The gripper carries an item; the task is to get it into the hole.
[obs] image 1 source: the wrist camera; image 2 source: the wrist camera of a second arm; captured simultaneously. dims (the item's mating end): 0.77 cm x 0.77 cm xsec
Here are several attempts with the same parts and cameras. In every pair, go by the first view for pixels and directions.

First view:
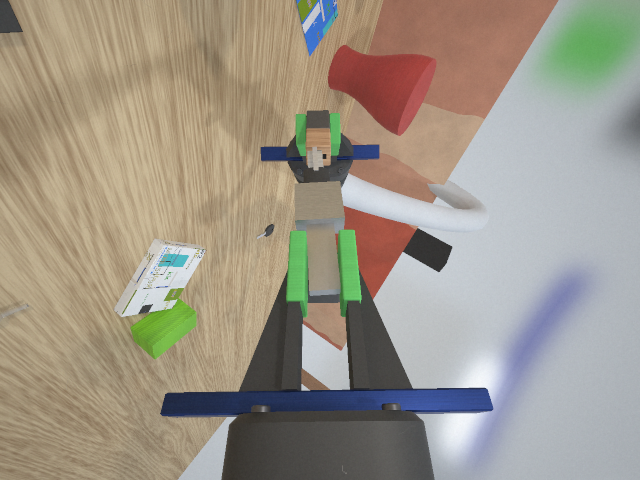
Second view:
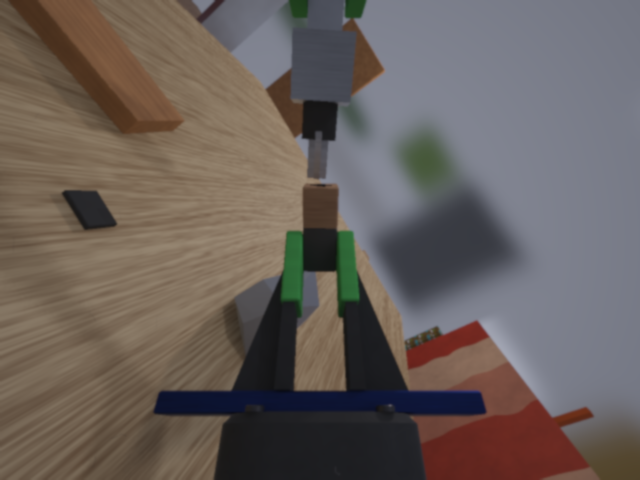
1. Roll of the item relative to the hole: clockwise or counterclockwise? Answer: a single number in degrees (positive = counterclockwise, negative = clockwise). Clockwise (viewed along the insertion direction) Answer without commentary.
1

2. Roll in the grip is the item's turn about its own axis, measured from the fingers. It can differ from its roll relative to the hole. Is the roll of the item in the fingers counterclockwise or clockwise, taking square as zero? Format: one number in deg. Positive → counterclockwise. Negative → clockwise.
0

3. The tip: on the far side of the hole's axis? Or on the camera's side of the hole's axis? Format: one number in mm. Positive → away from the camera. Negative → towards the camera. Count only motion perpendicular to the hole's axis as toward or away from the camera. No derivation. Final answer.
-5

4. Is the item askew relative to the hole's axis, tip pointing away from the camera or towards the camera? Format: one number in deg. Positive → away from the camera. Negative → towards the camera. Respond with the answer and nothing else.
-2
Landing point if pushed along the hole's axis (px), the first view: (314, 149)

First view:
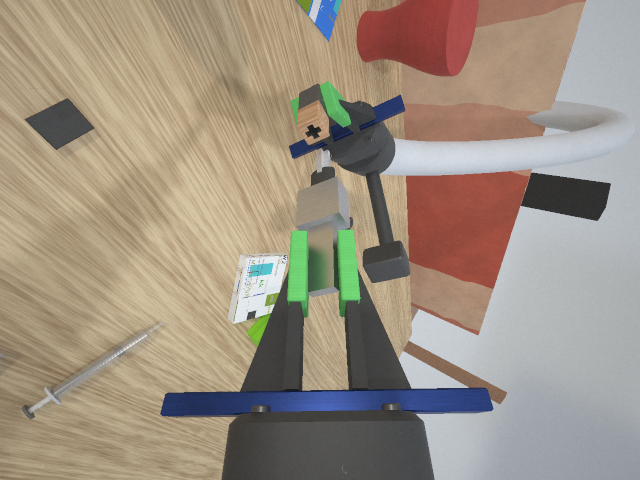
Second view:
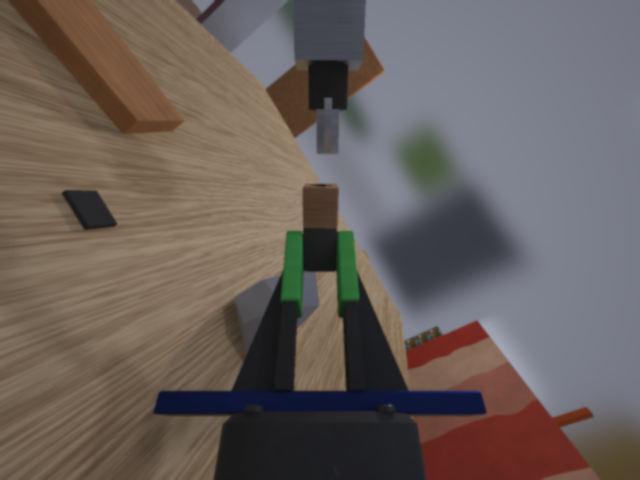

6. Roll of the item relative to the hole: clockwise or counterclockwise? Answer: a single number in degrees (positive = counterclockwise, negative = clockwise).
1

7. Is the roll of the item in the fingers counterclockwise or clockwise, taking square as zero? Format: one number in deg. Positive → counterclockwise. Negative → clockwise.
27

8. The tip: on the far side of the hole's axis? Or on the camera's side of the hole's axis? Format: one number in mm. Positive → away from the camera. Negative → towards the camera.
5

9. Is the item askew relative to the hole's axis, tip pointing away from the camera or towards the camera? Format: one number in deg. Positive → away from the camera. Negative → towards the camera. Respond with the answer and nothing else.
0
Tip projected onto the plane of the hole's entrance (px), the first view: (322, 139)

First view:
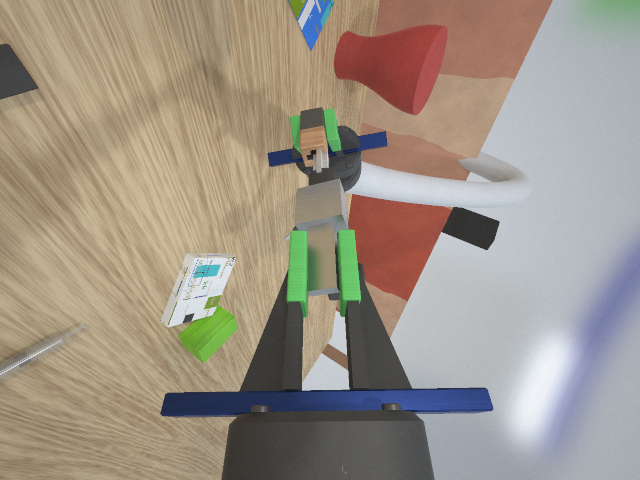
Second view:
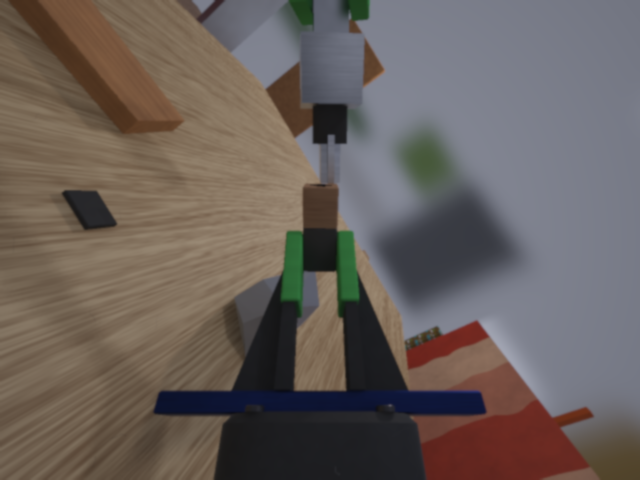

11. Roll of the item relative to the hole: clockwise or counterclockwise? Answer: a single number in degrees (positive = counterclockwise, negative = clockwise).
7

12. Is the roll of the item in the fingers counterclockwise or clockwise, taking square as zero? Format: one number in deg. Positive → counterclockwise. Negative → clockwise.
17

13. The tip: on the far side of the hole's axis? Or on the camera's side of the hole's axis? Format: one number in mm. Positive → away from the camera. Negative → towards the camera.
-2

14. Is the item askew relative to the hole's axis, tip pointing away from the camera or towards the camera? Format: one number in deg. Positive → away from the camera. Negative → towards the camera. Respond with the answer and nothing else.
1
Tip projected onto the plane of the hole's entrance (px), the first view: (320, 153)

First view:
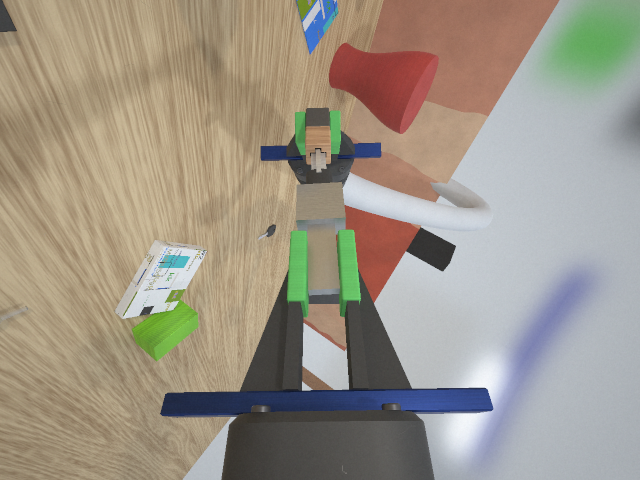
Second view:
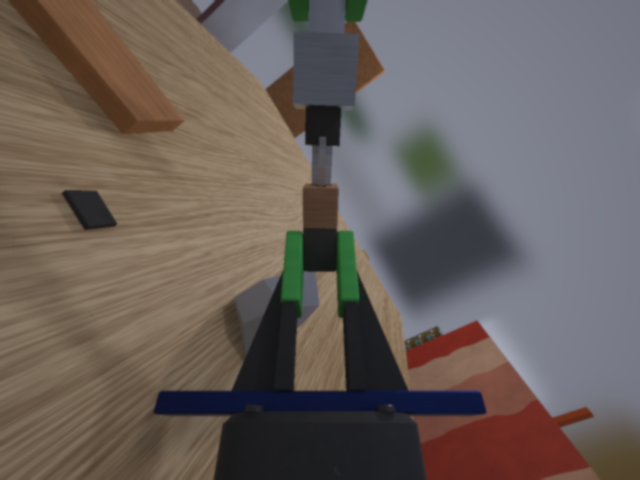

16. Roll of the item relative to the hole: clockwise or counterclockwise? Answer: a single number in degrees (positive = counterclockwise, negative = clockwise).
2

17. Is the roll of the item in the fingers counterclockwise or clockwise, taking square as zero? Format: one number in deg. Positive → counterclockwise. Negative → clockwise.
2

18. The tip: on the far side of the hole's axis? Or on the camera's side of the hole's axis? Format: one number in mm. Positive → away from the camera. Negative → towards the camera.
0

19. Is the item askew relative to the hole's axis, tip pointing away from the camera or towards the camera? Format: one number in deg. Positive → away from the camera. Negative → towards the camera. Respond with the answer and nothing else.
0
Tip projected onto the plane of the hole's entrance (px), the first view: (318, 154)
